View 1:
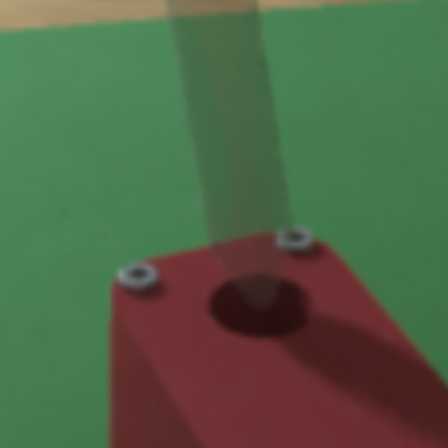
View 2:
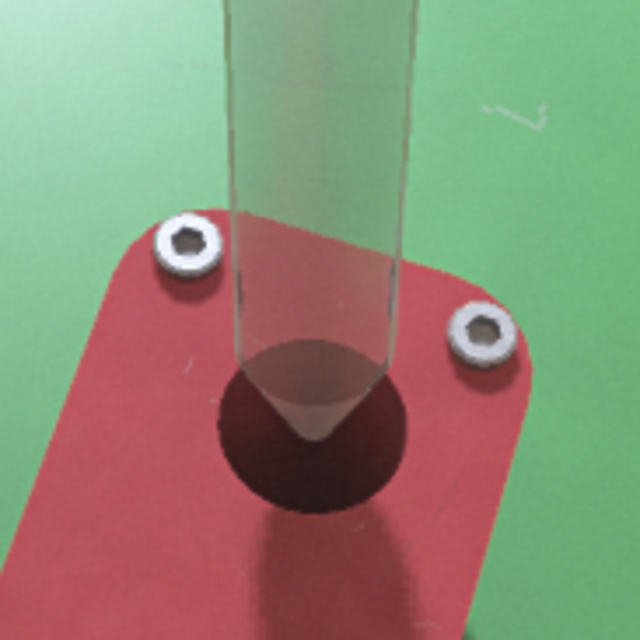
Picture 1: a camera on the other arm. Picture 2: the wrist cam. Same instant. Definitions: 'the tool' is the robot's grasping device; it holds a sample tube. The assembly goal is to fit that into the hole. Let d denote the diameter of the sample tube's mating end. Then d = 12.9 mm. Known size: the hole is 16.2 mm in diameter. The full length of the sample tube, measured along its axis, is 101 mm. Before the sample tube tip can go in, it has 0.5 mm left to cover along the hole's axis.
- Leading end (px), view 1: [262, 303]
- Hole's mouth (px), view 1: [261, 305]
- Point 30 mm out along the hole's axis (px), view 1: [269, 135]
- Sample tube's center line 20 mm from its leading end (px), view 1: [242, 186]
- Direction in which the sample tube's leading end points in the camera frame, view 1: [0.14, 0.93, 0.34]
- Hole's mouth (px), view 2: [313, 425]
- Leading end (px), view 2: [313, 424]
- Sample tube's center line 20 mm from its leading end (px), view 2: [315, 273]
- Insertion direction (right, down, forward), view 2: [-0.07, 0.36, 0.93]
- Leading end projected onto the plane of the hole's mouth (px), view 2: [312, 426]
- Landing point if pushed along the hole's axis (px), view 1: [262, 306]
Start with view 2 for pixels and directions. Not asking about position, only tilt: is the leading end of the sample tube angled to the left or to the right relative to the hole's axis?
Right
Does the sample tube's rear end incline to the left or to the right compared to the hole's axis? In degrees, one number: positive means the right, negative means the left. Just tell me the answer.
-6
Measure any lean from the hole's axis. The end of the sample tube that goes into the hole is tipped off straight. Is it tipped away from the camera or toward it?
toward
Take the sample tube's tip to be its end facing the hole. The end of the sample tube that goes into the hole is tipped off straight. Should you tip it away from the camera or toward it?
away
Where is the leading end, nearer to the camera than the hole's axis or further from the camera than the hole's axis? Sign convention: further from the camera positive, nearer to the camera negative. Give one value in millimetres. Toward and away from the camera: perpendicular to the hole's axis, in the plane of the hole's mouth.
0
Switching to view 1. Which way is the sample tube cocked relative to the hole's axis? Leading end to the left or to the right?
Right
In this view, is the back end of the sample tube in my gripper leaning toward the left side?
Yes
